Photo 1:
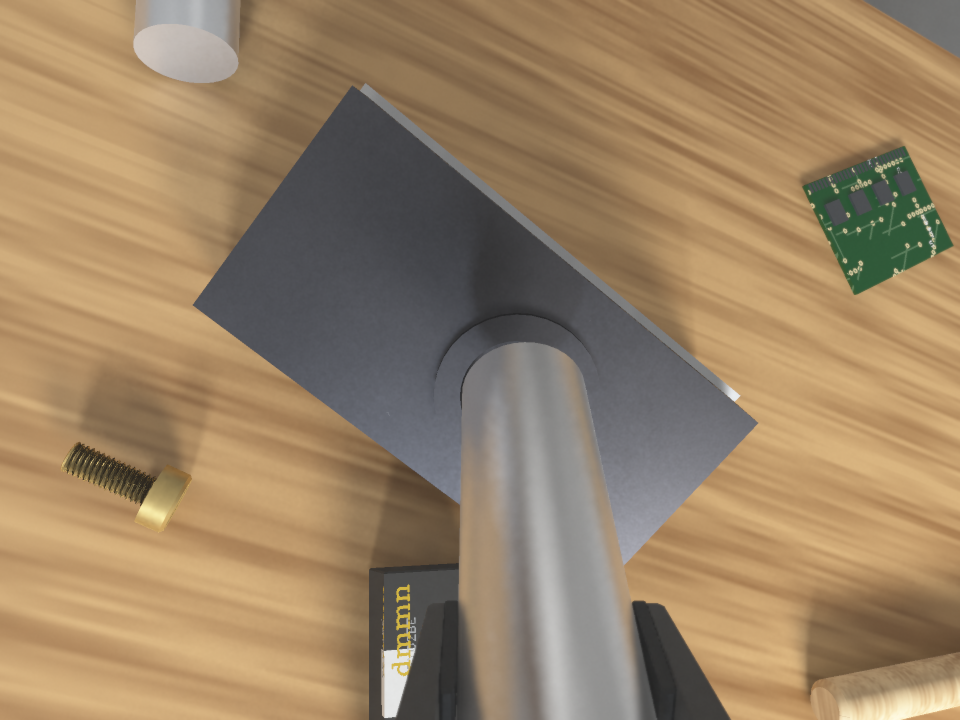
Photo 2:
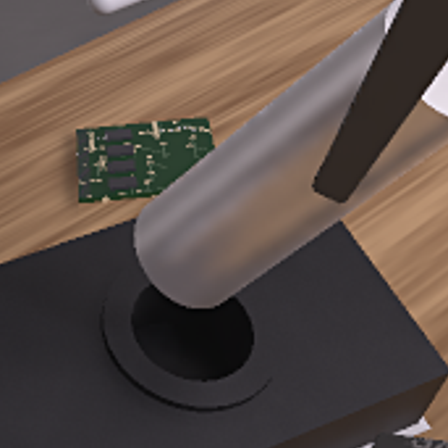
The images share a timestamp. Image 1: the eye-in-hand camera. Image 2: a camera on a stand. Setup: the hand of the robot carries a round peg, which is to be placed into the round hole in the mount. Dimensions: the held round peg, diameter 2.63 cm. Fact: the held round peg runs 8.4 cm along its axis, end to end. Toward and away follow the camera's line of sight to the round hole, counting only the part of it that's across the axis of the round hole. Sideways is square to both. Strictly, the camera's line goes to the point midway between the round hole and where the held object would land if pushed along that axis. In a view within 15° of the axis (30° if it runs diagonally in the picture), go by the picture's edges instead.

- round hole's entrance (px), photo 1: (517, 396)
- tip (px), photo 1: (523, 393)
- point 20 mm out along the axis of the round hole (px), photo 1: (521, 422)
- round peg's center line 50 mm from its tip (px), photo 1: (541, 583)
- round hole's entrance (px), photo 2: (192, 327)
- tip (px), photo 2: (186, 251)
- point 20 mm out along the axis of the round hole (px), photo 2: (215, 275)
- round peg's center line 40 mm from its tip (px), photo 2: (297, 167)
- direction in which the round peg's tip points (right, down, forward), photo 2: [-0.49, 0.44, 0.76]
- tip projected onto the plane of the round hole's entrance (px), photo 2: (162, 312)
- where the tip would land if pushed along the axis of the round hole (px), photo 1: (518, 367)
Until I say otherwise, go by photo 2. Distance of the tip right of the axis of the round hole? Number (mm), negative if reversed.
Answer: -7.6
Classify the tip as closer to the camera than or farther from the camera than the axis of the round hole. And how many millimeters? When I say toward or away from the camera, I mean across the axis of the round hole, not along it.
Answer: farther, 0.4 mm
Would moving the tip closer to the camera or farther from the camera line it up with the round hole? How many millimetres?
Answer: closer, 0.4 mm
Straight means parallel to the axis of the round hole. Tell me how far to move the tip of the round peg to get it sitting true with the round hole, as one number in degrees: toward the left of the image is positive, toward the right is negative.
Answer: -21°
